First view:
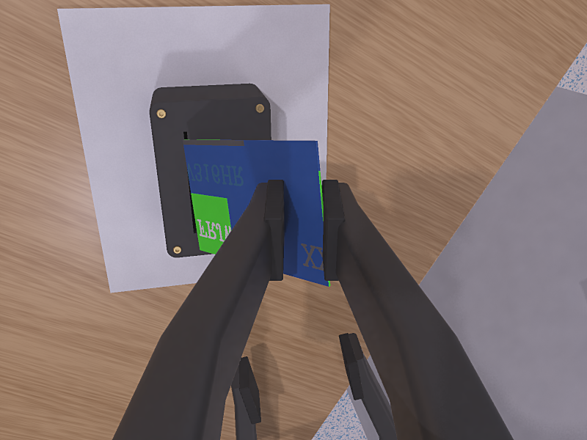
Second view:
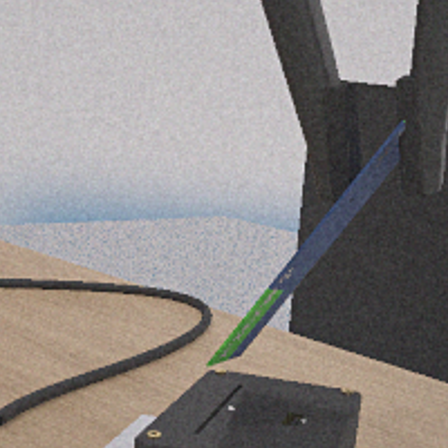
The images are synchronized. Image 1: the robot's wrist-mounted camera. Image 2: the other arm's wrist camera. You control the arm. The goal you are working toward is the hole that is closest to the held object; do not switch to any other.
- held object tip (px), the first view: (192,196)
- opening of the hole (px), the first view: (190,184)
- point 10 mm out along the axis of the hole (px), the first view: (190,191)
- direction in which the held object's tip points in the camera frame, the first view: [-0.69, -0.12, 0.71]
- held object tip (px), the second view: (224,360)
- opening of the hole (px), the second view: (220,407)
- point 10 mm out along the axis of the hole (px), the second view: (222,378)
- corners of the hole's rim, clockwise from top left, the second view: (238,385), (242,385), (198,433), (193,432)
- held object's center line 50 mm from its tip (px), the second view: (325,234)
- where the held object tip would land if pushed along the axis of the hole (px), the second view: (221,407)
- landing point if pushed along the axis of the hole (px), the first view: (191,184)

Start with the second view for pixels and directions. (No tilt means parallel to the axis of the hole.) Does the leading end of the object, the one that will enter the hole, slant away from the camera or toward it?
toward

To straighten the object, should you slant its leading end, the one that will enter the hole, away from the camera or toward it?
away

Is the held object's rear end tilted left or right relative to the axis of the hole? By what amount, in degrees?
right, 34.3°
